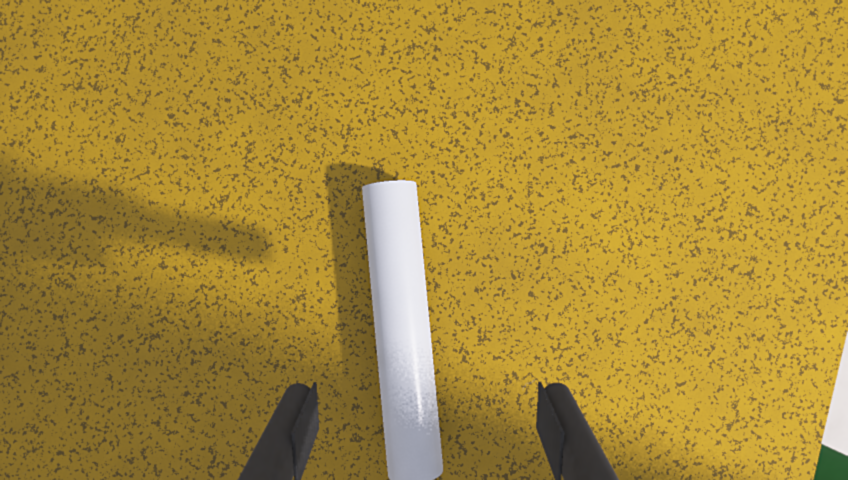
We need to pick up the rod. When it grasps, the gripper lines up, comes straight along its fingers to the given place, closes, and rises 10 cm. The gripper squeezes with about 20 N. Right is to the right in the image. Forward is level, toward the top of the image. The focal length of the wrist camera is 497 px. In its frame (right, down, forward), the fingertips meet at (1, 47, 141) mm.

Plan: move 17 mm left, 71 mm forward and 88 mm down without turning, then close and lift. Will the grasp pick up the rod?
Yes

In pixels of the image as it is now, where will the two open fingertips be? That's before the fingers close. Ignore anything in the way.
(323, 195) and (456, 195)

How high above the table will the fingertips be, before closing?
16 mm

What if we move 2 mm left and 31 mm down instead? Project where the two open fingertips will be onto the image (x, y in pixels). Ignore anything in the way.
(332, 379) and (511, 378)

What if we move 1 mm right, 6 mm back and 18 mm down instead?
(334, 408) and (528, 408)
